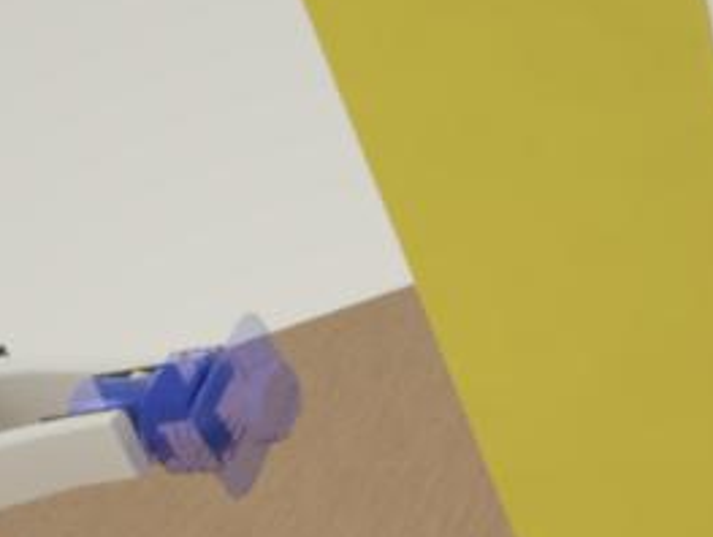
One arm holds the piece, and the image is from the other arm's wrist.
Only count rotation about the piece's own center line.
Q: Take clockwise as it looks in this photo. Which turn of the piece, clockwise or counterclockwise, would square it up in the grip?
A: Clockwise

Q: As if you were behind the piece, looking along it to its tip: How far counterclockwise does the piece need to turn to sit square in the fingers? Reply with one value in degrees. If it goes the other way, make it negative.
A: 15

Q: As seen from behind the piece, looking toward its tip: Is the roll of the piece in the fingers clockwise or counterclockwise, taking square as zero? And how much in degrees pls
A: Clockwise, 15°

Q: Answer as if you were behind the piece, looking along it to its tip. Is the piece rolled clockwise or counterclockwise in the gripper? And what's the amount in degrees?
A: Clockwise, 15°
